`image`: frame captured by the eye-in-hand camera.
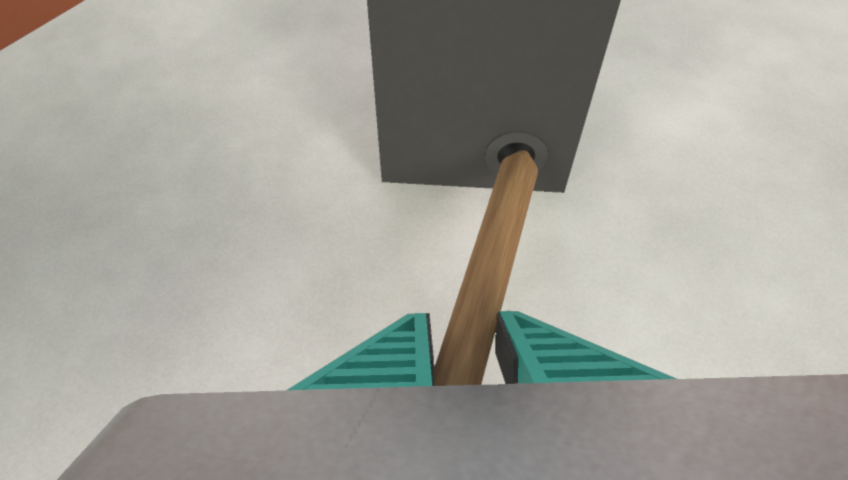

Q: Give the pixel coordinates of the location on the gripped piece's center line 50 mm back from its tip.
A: [479, 300]
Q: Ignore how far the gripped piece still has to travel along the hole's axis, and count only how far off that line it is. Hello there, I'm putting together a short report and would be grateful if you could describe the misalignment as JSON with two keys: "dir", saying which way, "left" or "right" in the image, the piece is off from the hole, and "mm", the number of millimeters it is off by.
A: {"dir": "right", "mm": 1.9}
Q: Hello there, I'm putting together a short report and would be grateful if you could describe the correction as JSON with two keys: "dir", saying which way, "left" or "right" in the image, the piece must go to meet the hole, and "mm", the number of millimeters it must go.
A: {"dir": "left", "mm": 1.9}
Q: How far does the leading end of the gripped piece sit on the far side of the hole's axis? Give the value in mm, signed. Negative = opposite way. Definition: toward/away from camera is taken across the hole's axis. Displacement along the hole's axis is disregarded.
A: -0.9
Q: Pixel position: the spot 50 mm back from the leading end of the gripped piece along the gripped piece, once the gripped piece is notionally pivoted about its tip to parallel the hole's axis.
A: [529, 312]
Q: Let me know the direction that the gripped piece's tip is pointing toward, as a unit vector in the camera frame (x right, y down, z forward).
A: [0.30, -0.74, 0.61]
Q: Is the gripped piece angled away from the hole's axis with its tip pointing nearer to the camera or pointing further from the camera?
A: Further
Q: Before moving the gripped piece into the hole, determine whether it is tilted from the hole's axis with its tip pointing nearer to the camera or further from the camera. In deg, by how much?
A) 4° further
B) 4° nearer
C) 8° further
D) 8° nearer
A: A
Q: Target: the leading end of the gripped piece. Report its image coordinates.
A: [523, 154]
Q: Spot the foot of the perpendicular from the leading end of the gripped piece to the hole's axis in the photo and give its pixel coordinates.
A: [516, 157]
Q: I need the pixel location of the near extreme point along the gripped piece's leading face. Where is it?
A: [523, 150]
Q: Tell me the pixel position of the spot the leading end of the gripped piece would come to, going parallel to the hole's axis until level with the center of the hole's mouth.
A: [523, 153]
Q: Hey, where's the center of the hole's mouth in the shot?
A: [516, 156]
